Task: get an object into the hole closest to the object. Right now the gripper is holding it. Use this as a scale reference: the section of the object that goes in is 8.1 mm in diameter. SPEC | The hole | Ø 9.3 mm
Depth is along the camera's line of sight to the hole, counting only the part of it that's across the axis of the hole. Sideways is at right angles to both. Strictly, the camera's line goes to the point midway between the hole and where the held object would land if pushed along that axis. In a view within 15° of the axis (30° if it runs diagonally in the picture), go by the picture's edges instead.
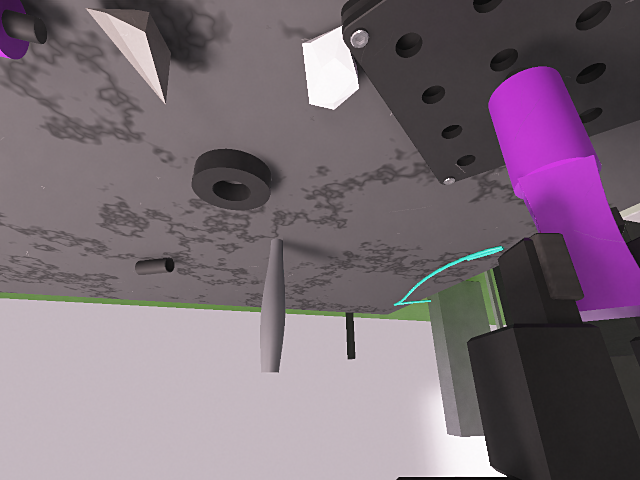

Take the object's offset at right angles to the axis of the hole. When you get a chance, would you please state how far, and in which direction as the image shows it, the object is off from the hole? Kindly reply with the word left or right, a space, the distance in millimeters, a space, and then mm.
right 2 mm

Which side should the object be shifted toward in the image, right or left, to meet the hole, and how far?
Left, 2 mm
